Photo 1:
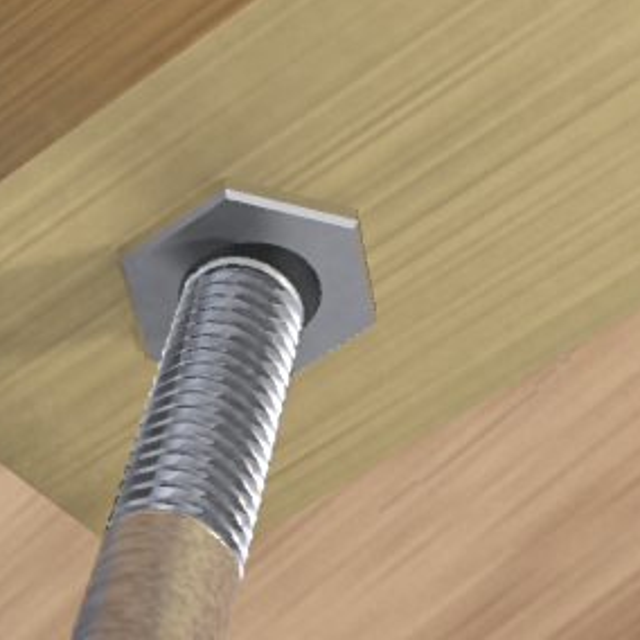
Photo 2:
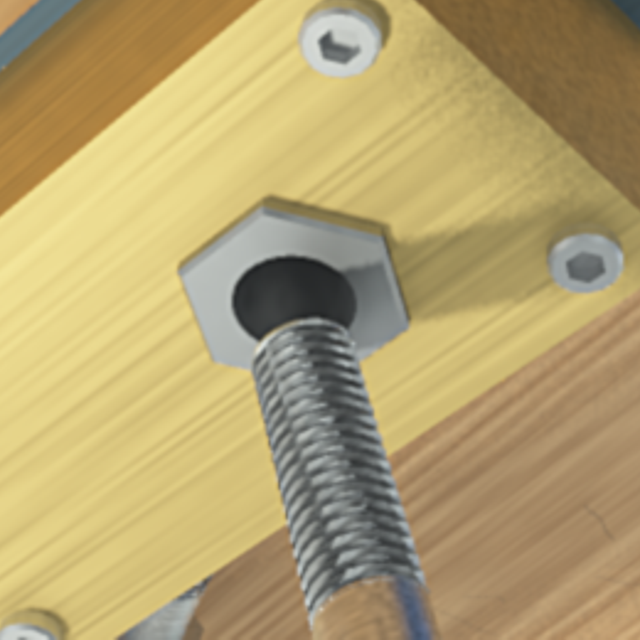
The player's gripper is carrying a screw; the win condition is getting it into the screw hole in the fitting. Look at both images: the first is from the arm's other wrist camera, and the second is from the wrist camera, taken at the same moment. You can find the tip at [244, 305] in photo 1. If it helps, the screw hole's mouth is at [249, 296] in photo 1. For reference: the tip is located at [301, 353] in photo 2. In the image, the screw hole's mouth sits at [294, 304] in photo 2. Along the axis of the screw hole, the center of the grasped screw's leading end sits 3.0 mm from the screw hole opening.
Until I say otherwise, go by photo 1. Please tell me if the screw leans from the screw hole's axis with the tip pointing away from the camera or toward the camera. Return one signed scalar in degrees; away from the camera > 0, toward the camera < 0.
8

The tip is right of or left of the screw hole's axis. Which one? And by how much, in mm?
left, 0.4 mm

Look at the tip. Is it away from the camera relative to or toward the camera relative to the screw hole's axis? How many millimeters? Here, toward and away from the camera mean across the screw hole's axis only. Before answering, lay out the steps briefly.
Photo 1: tip at [244, 305], screw hole at [249, 296]
Photo 2: tip at [301, 353], screw hole at [294, 304]
Let g be the gap along the axis, d the offset away from photo 1's camera, and s the offset to the right in photo 1
s ≈ -0.4 mm
In photo 1 it looks 0.5 mm out along the axis: 0.7 g + 0.71 d = 0.5
In photo 2 it looks 3.5 mm out along the axis: 0.66 g - 0.73 d + 0.2 s = 3.5
Solving: g = 3.0 mm, d = -2.2 mm
Answer: toward, 2.2 mm

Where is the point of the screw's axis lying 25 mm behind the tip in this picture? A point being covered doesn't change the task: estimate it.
[159, 601]

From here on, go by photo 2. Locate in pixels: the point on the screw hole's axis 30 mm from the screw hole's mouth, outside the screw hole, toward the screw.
[254, 639]

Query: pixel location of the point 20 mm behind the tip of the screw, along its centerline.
[362, 581]

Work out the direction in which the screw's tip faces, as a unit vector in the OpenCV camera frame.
[-0.26, -0.58, 0.77]

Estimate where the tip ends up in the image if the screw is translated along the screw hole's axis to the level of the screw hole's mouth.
[304, 326]

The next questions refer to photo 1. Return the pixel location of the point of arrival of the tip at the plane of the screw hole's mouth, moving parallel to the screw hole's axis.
[240, 271]

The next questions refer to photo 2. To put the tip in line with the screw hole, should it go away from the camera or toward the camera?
toward

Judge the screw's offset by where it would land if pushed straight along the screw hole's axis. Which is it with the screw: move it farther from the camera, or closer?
Move it closer to the camera, 2.1 mm.
